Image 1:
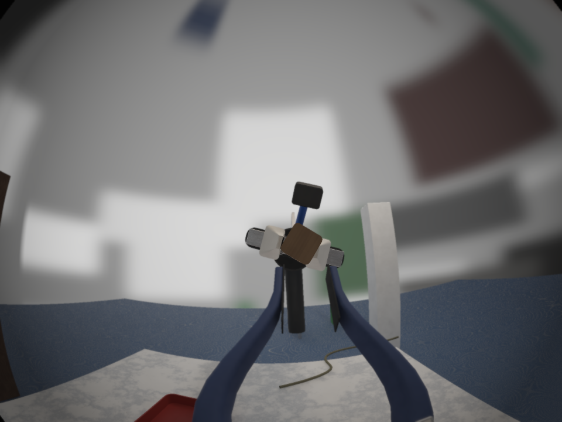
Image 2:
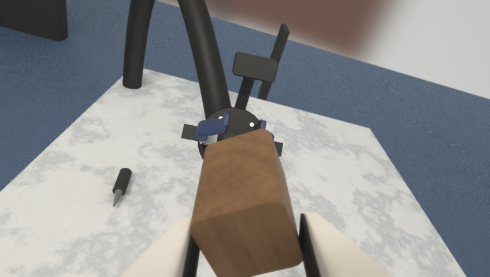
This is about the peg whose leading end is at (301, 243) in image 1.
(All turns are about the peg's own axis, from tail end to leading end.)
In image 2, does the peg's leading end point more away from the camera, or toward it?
away
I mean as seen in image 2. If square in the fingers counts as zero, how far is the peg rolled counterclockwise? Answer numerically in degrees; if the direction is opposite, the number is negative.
+16.9
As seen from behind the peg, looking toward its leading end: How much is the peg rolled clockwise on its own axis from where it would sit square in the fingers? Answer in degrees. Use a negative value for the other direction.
-16.9
